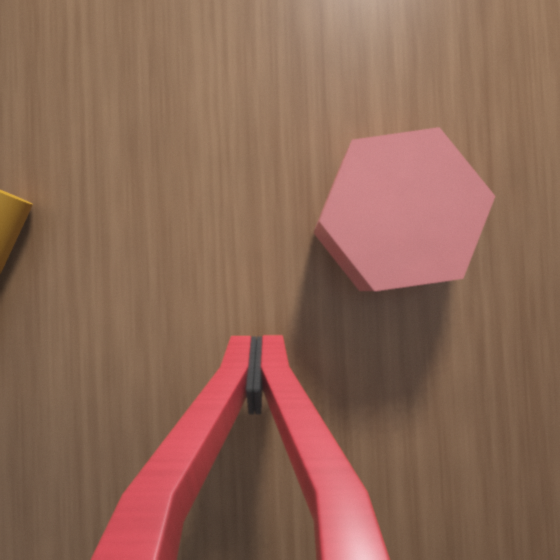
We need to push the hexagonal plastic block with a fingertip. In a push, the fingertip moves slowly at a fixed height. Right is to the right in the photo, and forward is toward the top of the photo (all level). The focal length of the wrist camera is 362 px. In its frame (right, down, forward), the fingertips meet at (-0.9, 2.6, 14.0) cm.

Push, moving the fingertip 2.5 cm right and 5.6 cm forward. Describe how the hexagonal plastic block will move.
It slides, and turns clockwise by about 25° (seen from above).

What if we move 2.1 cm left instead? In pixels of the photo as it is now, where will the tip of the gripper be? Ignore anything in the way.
(204, 348)

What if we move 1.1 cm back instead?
(257, 377)

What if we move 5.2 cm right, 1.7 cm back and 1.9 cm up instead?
(409, 409)
